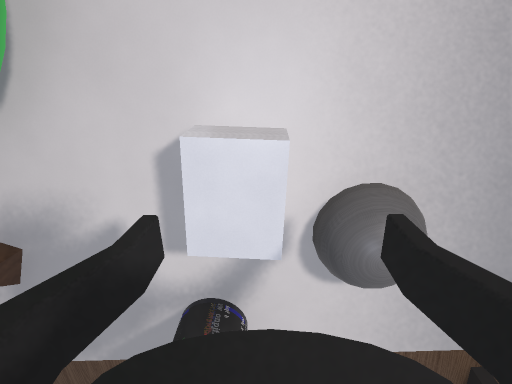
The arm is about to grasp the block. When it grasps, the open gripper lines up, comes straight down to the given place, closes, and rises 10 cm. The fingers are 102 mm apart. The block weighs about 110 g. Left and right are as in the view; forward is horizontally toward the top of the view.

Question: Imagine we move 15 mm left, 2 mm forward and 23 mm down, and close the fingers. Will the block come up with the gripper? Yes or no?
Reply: No
